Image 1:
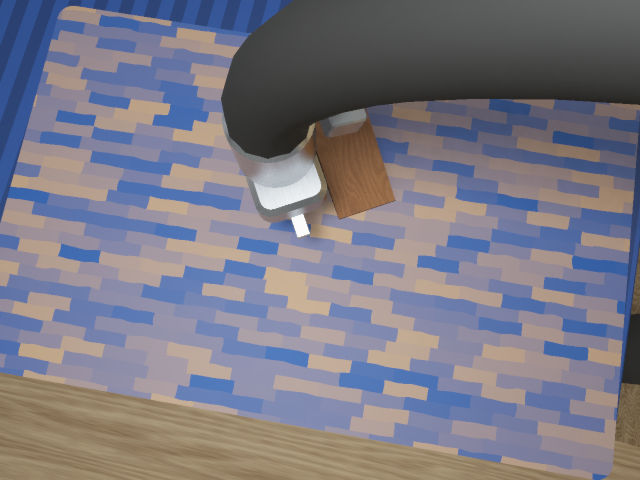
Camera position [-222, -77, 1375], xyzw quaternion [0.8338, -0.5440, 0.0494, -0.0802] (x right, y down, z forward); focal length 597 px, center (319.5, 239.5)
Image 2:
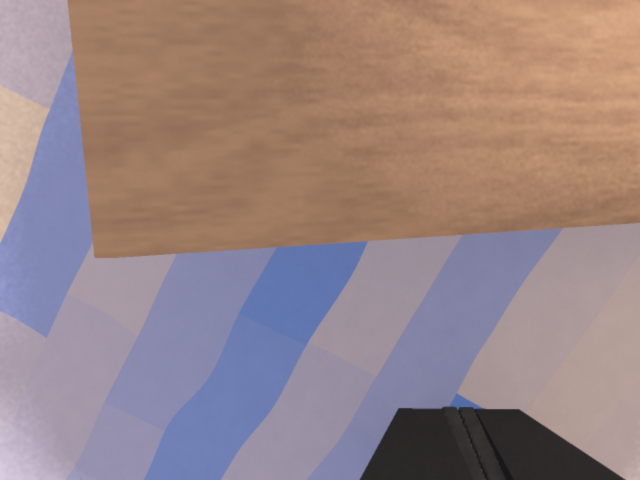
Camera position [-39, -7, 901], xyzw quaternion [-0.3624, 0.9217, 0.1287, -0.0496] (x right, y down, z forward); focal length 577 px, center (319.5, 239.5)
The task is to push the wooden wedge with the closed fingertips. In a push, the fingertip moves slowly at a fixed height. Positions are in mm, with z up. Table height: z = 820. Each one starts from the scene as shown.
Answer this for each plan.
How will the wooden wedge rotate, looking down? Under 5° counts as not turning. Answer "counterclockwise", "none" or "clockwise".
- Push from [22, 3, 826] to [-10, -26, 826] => clockwise
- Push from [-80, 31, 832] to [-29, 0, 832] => clockwise
